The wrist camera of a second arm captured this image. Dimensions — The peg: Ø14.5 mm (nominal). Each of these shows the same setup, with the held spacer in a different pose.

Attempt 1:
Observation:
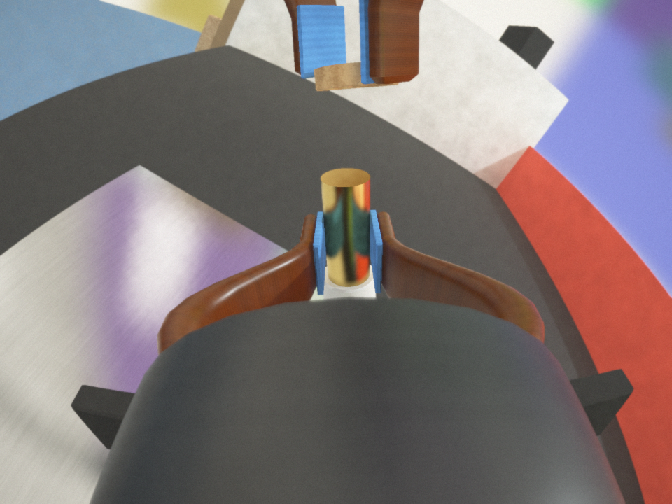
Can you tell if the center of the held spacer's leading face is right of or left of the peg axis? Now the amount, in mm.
4.2 mm right
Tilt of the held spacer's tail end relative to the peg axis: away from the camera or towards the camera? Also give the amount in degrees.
9.8° away
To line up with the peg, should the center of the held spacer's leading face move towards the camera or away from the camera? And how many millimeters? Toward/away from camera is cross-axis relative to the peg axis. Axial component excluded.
3.9 mm towards
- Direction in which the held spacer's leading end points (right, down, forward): [0.09, 0.90, 0.42]
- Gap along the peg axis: 25.7 mm

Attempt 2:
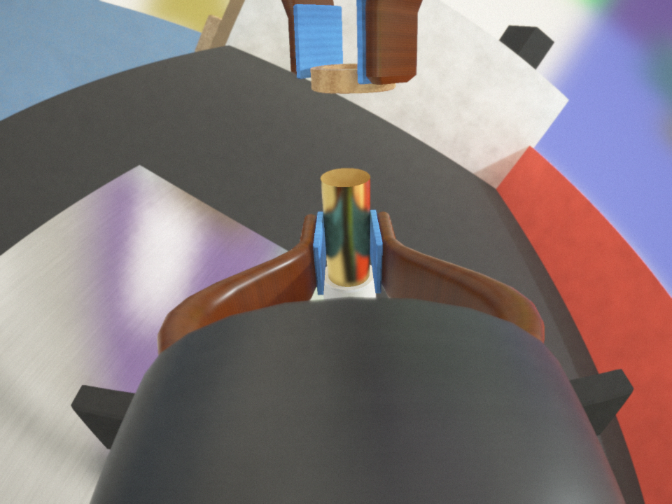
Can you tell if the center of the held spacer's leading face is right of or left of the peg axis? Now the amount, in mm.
3.2 mm right
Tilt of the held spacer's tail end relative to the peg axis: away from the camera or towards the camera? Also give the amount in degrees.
0.0°
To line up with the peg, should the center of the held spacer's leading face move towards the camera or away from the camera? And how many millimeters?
2.9 mm towards
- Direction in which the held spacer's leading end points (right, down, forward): [0.04, 0.82, 0.57]
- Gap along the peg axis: 25.8 mm

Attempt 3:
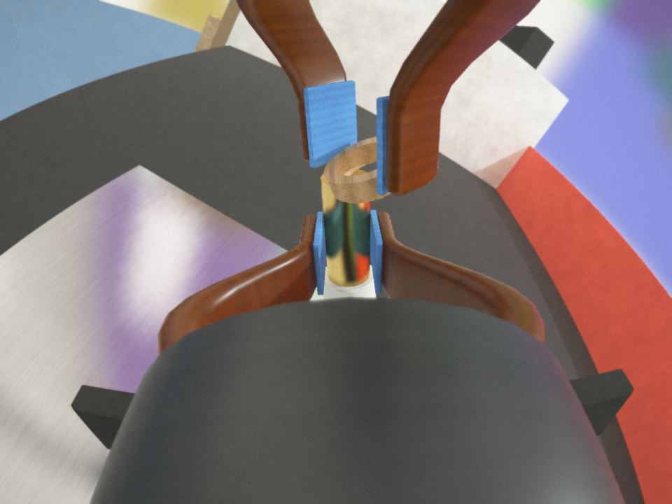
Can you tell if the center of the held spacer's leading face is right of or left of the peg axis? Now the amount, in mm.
7.6 mm right
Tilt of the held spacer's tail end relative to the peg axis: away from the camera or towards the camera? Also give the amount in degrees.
7.2° towards
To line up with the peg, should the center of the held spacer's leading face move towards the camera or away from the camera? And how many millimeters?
9.8 mm away
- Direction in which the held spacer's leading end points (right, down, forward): [0.37, 0.70, 0.62]
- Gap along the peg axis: 4.0 mm

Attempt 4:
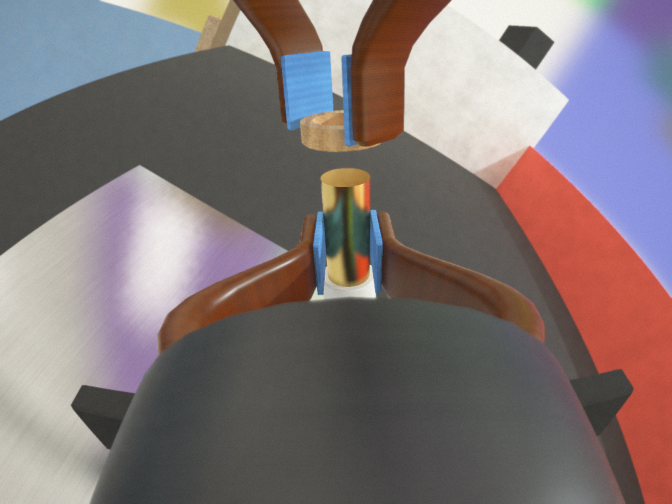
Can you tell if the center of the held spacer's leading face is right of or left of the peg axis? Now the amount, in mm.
0.3 mm left
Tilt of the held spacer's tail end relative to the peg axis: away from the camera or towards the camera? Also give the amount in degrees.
0.0°
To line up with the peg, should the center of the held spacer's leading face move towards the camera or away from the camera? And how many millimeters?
0.2 mm away
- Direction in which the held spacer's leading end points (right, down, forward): [0.04, 0.82, 0.57]
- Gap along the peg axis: 11.6 mm

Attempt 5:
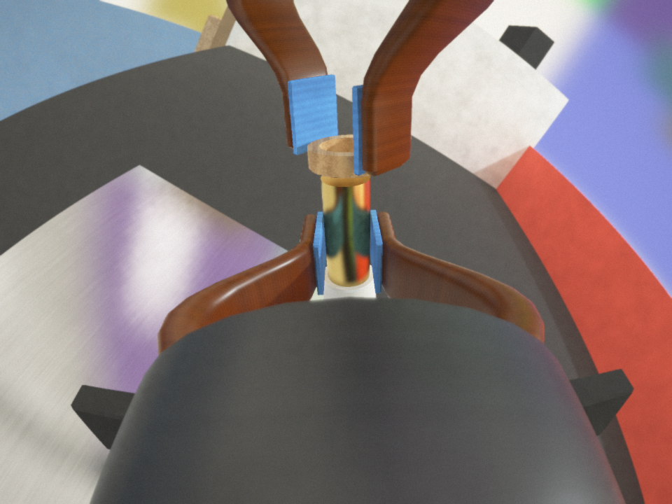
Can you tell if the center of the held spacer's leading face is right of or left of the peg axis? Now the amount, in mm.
1.2 mm right
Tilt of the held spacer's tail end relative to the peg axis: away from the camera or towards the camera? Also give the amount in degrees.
2.2° away
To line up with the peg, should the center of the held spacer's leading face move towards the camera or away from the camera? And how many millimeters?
1.5 mm away
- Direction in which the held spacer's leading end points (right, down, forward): [0.04, 0.84, 0.54]
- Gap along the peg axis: 4.4 mm

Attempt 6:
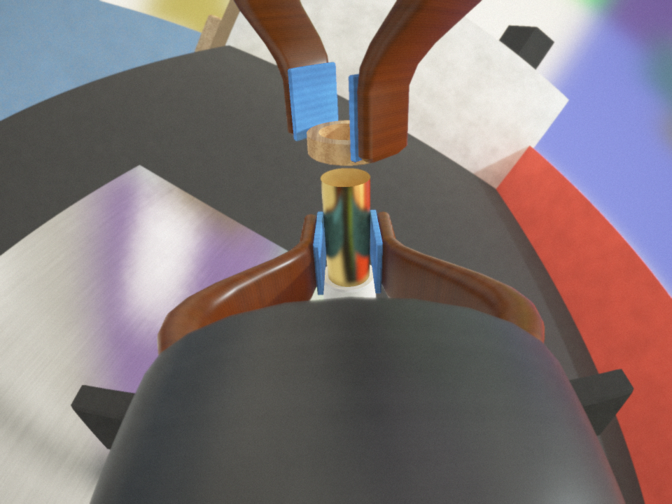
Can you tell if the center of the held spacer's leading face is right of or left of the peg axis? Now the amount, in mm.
0.9 mm right
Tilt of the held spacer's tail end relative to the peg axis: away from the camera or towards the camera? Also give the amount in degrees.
2.2° towards
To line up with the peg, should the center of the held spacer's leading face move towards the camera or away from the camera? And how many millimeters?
1.9 mm towards
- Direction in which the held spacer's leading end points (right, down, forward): [0.02, 0.80, 0.61]
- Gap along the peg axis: 7.4 mm

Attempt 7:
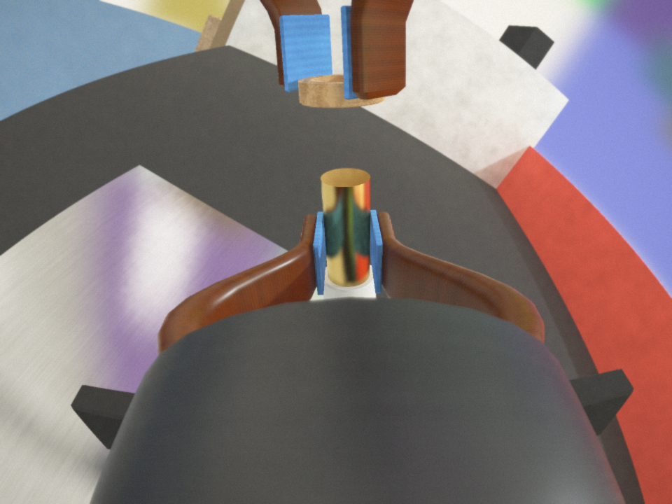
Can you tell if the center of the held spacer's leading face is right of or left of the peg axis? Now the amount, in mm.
0.0 mm
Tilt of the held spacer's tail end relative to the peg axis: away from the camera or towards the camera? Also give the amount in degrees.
0.0°
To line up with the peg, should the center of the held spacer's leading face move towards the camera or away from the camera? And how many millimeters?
0.0 mm
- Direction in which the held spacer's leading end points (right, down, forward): [0.04, 0.82, 0.57]
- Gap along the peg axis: 22.9 mm

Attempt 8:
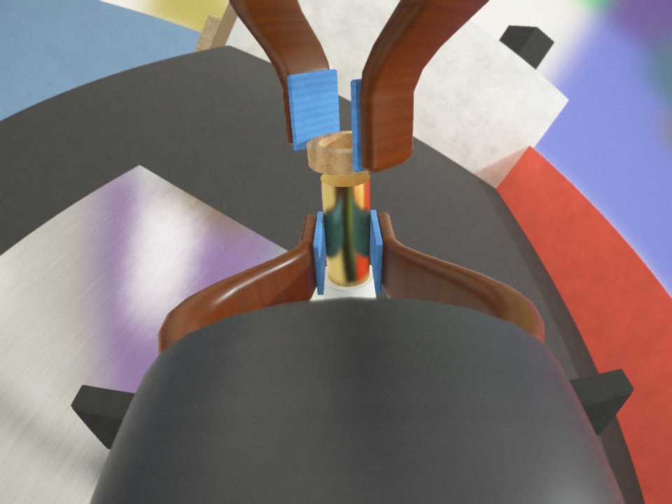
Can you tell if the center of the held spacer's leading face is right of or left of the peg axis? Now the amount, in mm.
1.6 mm right
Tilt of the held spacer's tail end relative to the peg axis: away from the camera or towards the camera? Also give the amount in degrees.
1.7° away
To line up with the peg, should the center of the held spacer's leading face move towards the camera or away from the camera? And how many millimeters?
3.6 mm away
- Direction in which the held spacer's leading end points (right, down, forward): [0.08, 0.83, 0.55]
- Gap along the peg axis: 6.2 mm
